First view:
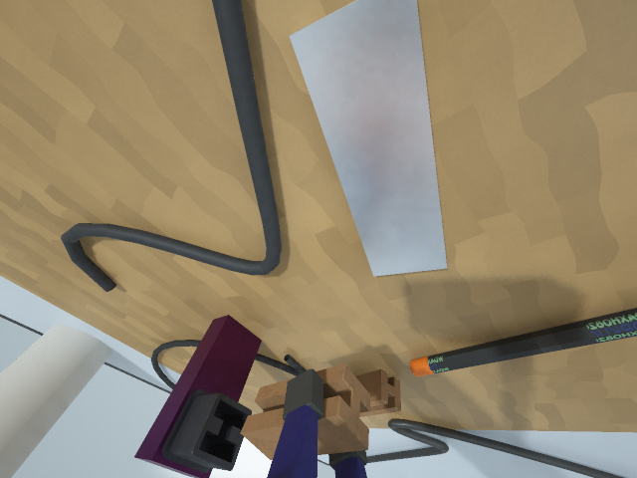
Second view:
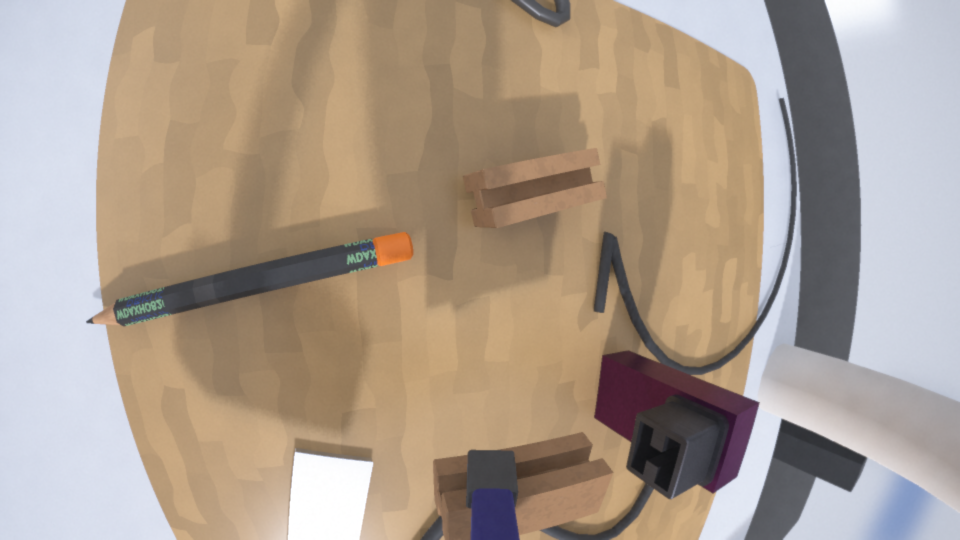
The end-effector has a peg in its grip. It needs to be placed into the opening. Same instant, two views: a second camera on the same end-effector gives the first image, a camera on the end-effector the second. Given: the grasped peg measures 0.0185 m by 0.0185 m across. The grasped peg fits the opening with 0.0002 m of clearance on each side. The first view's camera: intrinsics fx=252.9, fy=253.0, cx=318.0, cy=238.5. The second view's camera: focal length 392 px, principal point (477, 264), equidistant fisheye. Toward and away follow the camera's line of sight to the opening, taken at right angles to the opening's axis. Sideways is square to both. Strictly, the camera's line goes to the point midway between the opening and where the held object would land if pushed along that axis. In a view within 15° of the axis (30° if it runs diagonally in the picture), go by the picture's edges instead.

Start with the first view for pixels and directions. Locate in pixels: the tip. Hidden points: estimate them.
(264, 422)

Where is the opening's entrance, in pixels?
(225, 430)

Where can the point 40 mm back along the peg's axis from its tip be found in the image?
(342, 406)

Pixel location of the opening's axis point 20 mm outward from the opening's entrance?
(255, 431)

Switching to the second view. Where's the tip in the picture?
(592, 472)

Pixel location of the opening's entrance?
(654, 456)

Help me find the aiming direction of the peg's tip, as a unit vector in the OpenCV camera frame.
[0.96, -0.04, 0.26]

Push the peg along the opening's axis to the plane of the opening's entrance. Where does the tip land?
(646, 451)

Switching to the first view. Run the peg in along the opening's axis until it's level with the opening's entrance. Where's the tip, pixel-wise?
(229, 421)

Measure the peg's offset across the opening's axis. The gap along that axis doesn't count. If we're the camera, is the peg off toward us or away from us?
away from us

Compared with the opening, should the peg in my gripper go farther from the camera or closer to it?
It should go closer to the camera.

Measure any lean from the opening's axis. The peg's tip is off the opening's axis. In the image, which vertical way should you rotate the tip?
Up

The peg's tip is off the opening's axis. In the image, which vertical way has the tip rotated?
Down

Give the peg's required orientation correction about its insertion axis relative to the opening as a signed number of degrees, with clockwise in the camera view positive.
-12°

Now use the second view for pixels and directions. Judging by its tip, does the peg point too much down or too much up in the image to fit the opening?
down
